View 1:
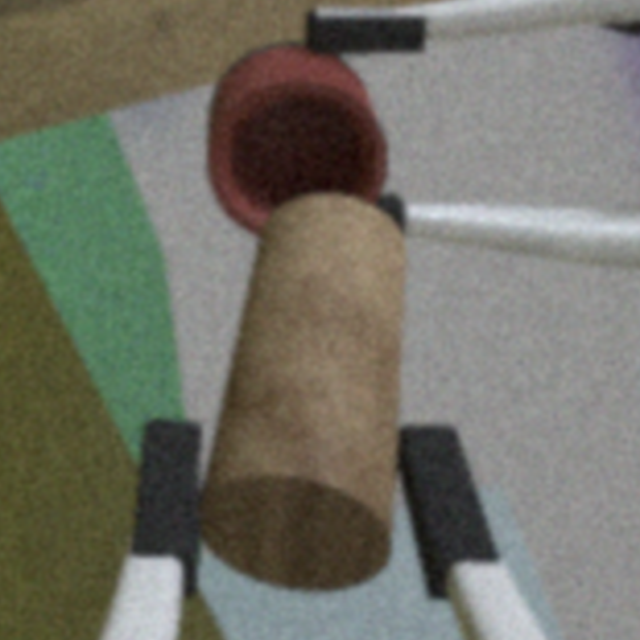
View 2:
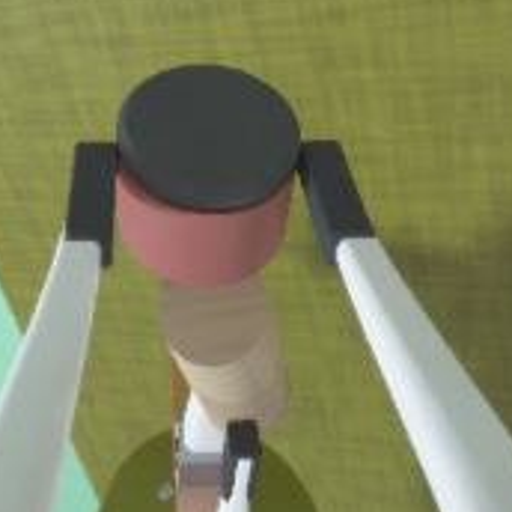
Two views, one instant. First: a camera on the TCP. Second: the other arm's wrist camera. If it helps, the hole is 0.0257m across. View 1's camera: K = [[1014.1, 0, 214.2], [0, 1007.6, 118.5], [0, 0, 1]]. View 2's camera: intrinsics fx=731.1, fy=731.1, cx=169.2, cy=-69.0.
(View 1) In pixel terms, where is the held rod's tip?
(331, 251)
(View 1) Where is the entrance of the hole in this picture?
(298, 165)
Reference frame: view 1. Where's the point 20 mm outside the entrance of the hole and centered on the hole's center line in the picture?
(307, 213)
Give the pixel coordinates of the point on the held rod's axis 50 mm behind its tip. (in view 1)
(295, 516)
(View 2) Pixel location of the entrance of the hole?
(201, 208)
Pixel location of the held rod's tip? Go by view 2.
(212, 304)
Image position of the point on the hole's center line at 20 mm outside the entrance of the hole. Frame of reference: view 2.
(196, 270)
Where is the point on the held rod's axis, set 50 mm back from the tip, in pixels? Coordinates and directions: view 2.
(242, 381)
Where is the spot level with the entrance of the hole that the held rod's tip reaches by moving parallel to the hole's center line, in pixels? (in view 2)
(220, 224)
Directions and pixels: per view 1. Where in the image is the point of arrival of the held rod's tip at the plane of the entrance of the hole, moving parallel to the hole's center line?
(316, 182)
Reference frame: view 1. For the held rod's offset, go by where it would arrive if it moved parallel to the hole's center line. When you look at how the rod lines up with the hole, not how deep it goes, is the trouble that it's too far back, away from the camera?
Yes
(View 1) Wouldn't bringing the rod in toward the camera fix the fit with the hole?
Yes
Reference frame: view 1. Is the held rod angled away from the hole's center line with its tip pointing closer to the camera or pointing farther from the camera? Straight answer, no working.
closer
